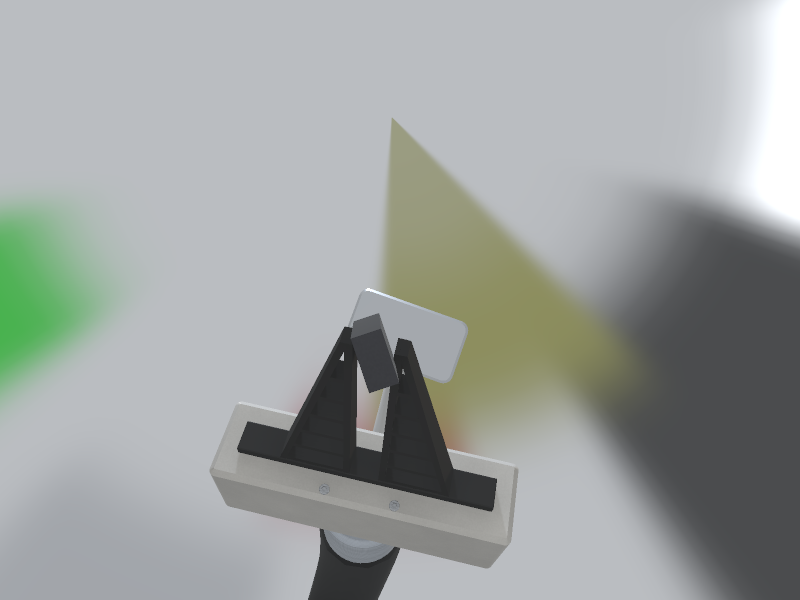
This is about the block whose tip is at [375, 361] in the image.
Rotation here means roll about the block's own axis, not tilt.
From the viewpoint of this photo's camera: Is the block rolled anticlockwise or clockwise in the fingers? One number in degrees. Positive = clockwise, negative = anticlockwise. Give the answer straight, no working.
-30
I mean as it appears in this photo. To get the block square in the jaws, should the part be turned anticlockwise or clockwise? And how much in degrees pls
30 degrees clockwise
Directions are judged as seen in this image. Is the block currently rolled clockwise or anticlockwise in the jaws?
Anticlockwise
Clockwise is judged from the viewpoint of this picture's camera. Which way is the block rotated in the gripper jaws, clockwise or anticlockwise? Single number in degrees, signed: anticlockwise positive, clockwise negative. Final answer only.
+30
